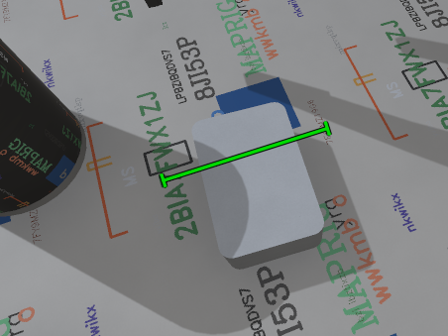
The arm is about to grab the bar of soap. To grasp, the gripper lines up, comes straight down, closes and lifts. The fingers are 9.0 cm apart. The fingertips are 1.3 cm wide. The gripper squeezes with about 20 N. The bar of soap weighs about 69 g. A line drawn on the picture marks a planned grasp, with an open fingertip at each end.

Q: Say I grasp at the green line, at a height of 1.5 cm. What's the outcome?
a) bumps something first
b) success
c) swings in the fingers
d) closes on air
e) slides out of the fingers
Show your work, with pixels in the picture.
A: Open fingertips: (163, 180) and (327, 128)
Way in: clear.
The fingers overlap it by 0.8 cm from their tips.
Width at the pads: 5.0 cm
Once gripped, the pads press on it head-on.
Weight: about 69 g
Center of mass: (257, 183), 1.7 cm horizontally from the middle of where it's gripped
The pads can hold that.
Answer: b
